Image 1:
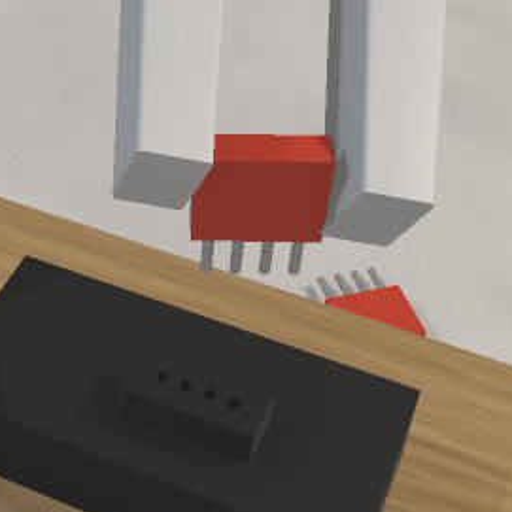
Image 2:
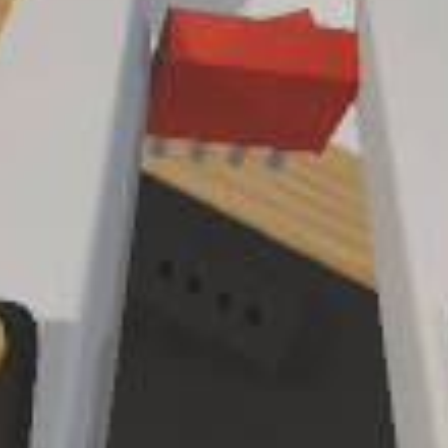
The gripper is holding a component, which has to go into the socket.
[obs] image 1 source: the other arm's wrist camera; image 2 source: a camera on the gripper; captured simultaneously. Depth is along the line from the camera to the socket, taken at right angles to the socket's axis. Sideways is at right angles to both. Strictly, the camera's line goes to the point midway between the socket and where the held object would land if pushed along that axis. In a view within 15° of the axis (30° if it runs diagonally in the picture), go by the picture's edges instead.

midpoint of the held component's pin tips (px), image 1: (249, 270)
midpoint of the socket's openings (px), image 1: (197, 389)
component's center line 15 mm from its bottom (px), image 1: (261, 177)
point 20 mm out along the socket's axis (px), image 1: (207, 288)
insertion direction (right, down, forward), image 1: [0.01, 0.73, 0.68]
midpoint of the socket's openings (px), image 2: (210, 291)
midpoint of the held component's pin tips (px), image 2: (215, 157)
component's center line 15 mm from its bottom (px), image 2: (253, 73)
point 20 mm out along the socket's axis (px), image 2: (252, 216)
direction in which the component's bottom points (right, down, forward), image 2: [-0.21, 0.54, 0.81]
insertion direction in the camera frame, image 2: [-0.21, 0.54, 0.81]
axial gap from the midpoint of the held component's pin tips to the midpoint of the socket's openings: 26.1 mm
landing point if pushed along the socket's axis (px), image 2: (168, 264)
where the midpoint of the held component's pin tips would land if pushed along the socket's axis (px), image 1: (232, 404)
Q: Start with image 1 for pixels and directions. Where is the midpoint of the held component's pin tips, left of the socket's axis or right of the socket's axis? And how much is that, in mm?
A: right, 4.9 mm
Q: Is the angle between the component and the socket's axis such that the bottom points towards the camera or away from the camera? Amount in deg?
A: 0.0 degrees
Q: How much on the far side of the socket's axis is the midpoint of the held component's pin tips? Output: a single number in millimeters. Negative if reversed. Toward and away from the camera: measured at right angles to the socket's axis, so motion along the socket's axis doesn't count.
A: -1.9
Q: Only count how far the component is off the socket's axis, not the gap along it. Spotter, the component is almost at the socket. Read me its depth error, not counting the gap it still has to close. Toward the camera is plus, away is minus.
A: +1.9 mm
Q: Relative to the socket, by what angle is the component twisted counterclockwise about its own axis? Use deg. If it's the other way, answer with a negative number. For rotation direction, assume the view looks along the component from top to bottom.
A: 23.7
